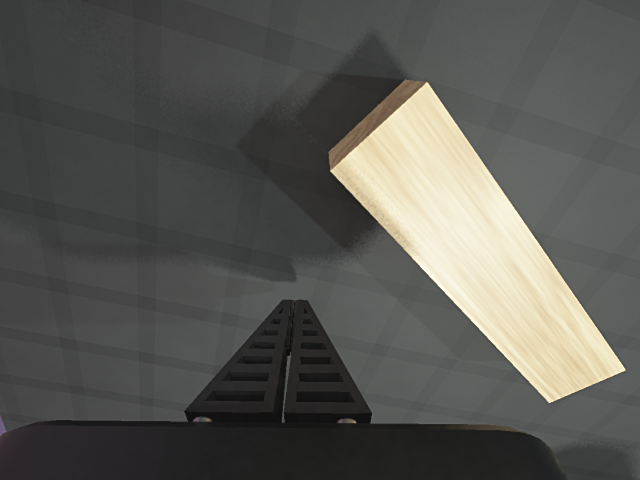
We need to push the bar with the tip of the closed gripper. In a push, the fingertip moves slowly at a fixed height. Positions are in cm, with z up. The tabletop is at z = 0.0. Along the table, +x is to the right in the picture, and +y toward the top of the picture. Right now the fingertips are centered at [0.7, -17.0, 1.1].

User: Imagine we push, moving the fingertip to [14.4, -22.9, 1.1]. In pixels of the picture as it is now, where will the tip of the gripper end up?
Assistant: [561, 391]

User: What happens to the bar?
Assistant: It slides along with almost no turn.

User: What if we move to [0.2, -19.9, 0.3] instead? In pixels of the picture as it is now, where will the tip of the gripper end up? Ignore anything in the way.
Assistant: [288, 337]

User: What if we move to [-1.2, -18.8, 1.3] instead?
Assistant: [255, 337]

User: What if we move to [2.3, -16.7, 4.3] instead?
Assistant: [335, 360]

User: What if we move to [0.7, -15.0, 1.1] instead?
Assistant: [293, 263]

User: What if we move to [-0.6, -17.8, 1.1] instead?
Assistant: [266, 316]
